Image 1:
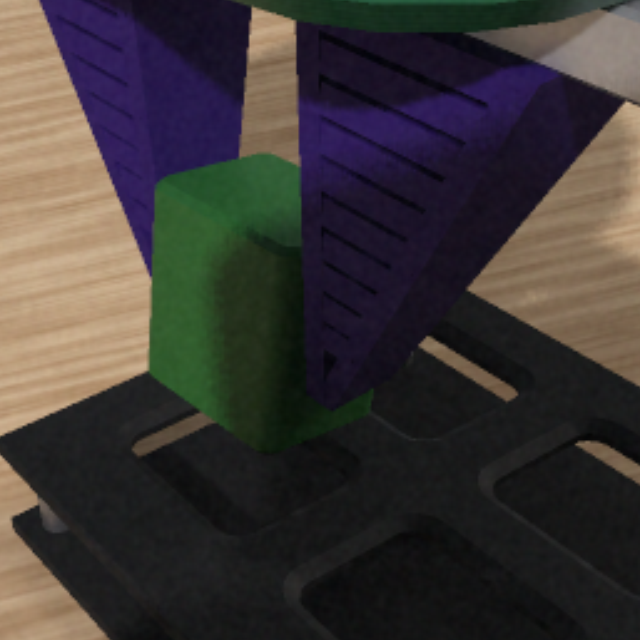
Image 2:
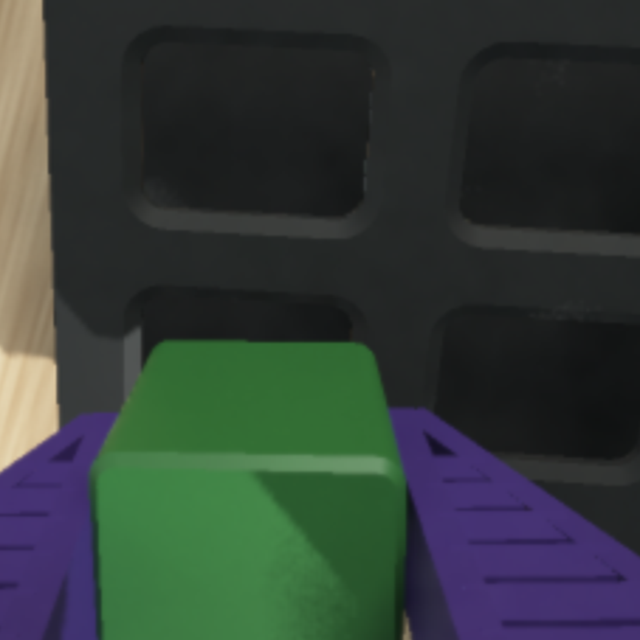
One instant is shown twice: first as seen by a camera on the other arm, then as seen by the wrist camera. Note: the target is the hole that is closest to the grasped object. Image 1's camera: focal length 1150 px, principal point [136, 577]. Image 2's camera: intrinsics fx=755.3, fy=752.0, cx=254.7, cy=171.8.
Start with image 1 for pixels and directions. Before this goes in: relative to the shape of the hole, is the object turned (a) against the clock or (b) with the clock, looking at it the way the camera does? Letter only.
a

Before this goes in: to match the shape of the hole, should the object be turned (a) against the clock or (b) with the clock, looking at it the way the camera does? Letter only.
b

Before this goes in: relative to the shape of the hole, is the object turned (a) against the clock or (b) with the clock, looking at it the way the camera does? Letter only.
a

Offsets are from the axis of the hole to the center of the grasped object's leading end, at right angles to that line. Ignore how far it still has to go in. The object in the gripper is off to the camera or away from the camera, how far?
To the camera, 1.6 mm.

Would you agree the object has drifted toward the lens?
Yes

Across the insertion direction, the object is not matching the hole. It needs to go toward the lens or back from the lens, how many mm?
Back from the lens, 1.6 mm.

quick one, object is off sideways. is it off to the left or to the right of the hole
to the right

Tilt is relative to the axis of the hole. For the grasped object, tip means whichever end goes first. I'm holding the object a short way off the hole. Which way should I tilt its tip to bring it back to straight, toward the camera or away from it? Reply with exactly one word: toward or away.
away

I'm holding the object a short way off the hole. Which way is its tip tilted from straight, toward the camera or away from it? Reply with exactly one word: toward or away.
toward

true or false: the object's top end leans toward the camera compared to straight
false

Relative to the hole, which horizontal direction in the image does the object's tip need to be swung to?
Right

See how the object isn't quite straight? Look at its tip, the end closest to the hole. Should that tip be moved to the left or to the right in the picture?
Right
